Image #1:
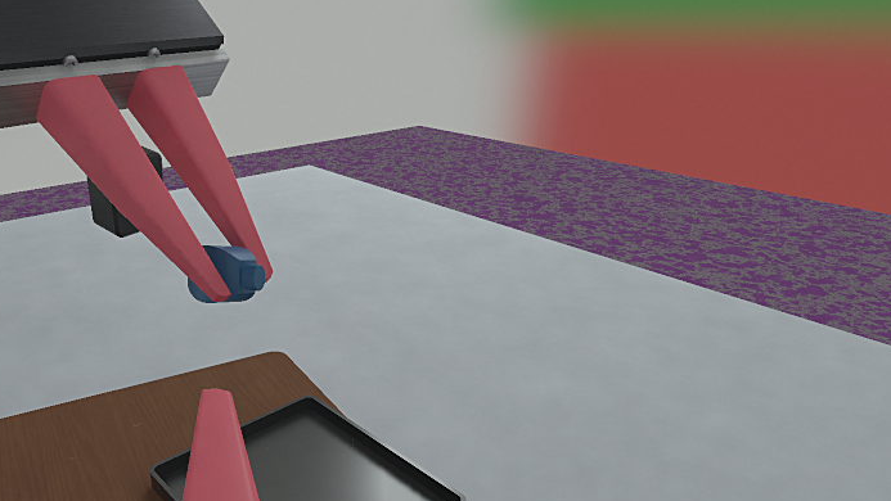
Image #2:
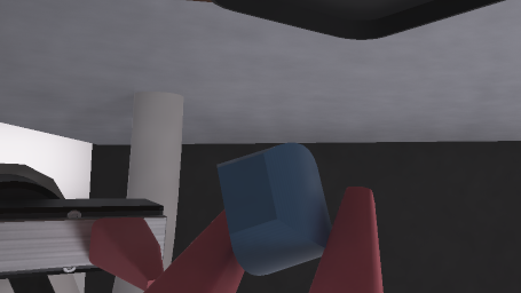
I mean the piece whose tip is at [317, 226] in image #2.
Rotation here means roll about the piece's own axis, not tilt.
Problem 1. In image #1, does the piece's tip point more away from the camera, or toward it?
toward

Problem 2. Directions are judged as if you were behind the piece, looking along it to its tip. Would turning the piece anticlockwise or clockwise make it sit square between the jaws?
clockwise

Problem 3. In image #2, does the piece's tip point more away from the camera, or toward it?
away
